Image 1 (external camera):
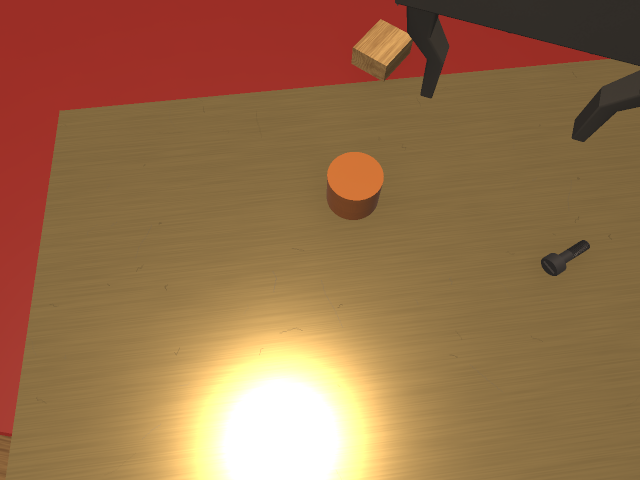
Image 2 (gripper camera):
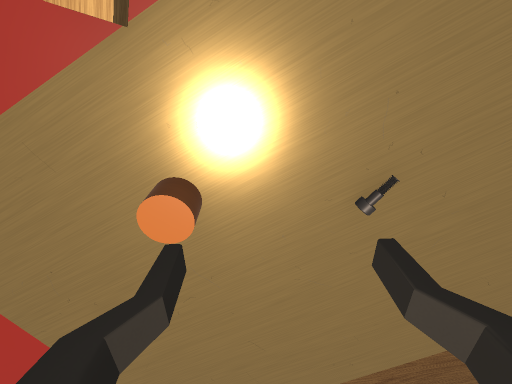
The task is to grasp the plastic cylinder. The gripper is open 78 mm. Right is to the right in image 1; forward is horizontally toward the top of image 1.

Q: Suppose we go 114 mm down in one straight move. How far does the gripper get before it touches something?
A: About 104 mm
